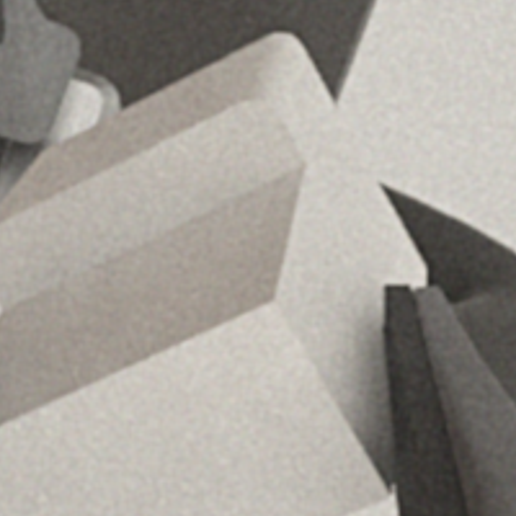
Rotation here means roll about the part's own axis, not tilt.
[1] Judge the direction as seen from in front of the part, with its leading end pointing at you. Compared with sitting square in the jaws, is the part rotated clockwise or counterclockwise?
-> clockwise
